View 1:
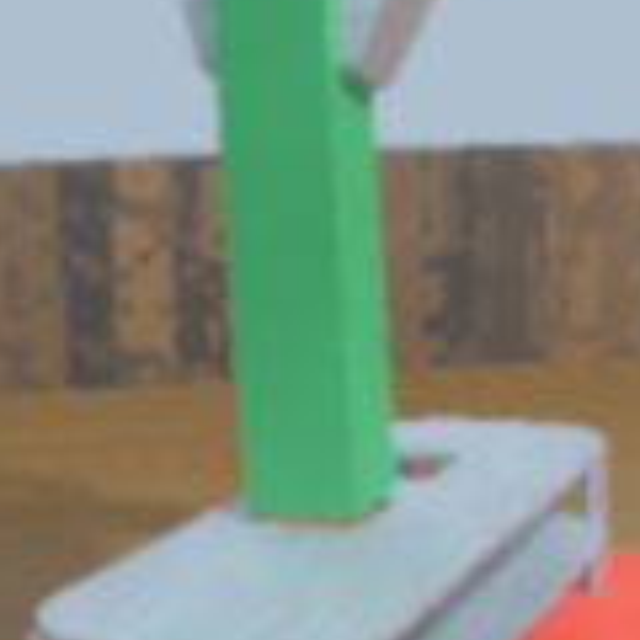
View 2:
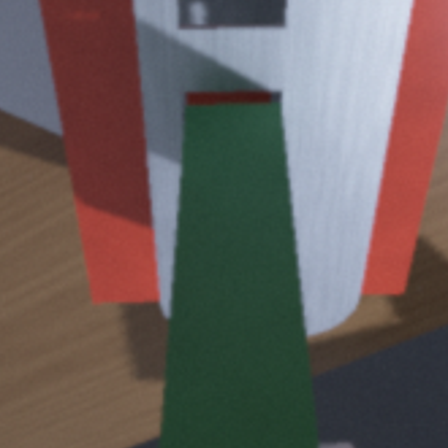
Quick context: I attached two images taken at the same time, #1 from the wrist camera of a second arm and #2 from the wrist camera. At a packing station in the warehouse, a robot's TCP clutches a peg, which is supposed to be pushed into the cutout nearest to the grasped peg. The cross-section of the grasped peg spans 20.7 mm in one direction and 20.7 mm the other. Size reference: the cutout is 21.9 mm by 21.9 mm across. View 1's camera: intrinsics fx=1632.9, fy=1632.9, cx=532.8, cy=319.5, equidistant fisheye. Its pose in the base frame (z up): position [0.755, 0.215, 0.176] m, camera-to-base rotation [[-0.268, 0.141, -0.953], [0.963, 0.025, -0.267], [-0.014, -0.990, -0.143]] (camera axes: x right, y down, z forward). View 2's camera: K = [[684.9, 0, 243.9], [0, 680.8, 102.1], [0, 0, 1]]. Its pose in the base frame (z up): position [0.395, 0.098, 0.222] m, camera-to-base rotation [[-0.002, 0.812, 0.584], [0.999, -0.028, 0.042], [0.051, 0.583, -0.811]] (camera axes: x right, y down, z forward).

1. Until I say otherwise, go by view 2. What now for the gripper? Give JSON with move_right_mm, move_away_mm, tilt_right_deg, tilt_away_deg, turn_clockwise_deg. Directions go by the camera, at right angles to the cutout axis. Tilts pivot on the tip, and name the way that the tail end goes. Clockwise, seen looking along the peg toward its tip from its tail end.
{"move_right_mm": -0.5, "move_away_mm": -1.1, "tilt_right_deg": 2, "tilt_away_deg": -1, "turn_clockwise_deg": 2}
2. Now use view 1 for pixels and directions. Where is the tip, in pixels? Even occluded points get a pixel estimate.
[323, 499]
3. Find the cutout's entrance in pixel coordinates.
[323, 510]
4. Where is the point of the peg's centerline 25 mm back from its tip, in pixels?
[313, 363]
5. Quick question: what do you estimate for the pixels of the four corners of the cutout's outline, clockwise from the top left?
[243, 520], [293, 491], [401, 499], [356, 529]
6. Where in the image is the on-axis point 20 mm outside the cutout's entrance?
[319, 401]
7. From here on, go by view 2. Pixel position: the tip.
[234, 140]
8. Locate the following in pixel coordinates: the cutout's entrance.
[231, 130]
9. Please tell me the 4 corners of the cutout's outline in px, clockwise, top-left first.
[181, 91], [282, 90], [277, 166], [184, 168]
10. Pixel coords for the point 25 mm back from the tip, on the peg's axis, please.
[236, 223]
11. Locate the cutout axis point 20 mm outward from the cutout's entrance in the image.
[235, 191]
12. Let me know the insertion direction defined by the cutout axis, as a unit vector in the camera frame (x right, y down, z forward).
[-0.05, -0.58, 0.81]
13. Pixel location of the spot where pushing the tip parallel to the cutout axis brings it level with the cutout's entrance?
[234, 134]
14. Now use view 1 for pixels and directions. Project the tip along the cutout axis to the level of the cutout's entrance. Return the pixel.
[324, 511]
